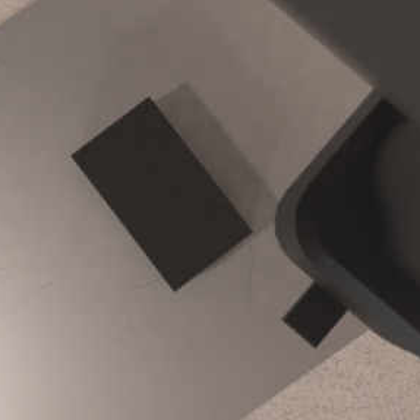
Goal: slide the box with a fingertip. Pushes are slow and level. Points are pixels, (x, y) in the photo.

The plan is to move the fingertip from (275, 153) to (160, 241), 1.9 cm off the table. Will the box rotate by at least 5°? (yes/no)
yes

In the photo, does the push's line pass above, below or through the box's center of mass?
Below it

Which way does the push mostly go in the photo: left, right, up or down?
left
